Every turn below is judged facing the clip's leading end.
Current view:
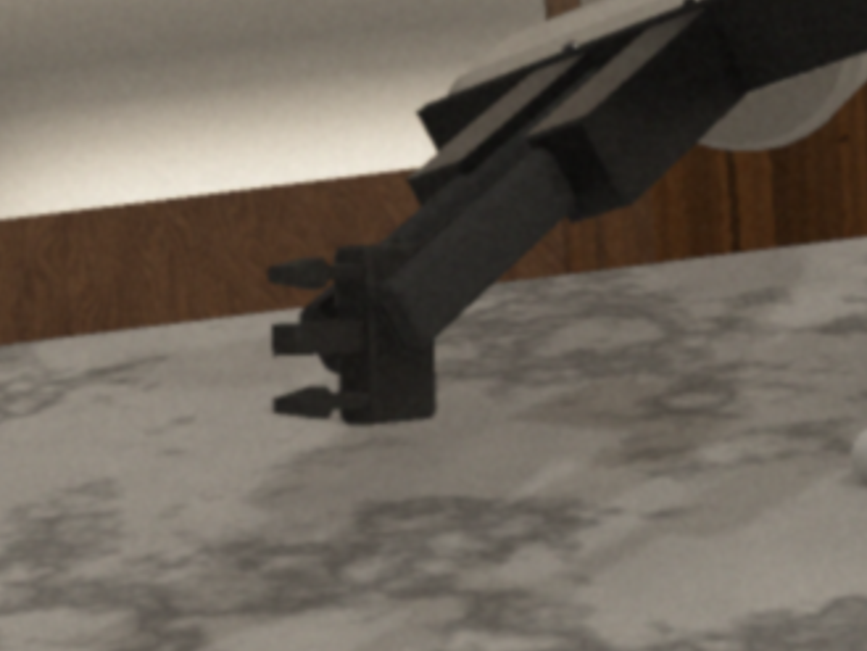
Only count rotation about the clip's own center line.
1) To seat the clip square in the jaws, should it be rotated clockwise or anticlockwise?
anticlockwise

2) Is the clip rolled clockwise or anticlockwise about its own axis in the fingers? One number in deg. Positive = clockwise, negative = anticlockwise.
11
